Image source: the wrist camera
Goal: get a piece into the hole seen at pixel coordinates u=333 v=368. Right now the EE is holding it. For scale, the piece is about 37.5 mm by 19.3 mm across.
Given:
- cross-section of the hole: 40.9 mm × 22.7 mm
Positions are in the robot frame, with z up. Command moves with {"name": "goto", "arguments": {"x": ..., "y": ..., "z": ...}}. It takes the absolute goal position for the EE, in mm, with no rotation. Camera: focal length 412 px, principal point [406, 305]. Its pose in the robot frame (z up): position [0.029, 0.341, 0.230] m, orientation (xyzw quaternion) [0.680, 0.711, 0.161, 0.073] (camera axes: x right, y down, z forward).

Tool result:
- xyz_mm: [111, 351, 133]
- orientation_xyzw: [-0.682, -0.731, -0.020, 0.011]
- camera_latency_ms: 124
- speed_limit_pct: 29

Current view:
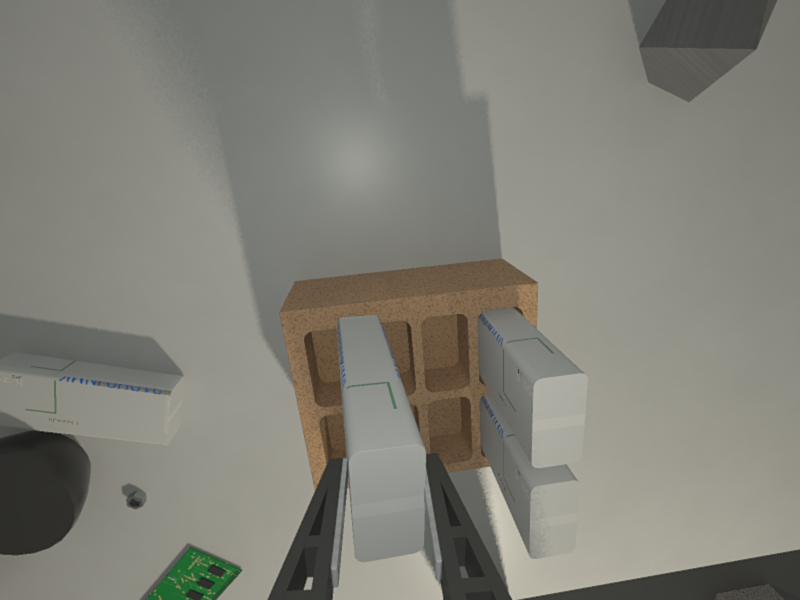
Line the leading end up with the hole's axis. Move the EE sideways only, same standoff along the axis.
{"name": "goto", "arguments": {"x": 122, "y": 339, "z": 133}}
